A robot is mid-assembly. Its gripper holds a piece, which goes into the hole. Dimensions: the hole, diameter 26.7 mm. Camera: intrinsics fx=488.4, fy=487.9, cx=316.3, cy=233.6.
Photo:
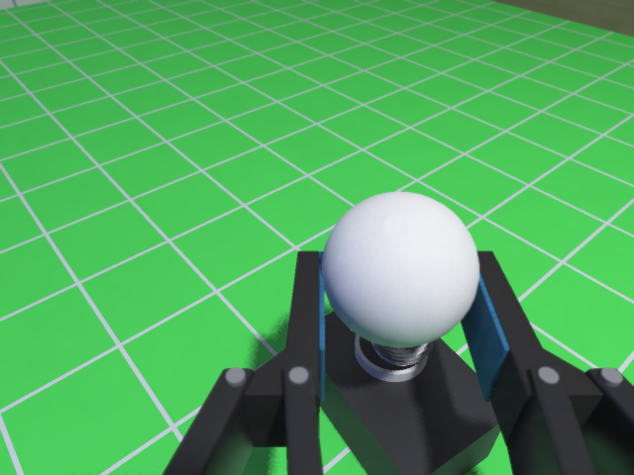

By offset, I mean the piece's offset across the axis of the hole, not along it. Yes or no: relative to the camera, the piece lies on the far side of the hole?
Yes
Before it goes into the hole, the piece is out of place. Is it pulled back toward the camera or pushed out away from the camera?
Pushed out
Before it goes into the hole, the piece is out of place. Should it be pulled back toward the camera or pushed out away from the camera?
Pulled back
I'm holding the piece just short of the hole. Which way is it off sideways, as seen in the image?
Right.
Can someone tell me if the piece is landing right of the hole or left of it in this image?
It's landing right of it.
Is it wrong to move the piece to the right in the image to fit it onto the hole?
Yes
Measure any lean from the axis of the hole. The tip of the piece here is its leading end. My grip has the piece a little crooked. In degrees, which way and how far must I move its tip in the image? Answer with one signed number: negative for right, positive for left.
5°
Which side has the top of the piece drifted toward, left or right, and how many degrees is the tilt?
Left, 5°
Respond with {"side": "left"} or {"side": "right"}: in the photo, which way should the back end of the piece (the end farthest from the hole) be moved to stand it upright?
{"side": "right"}
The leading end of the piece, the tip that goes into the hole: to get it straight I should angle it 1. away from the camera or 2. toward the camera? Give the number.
2
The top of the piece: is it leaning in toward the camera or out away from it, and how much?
In toward the camera, 18 degrees
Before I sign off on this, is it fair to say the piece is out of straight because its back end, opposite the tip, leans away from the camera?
No
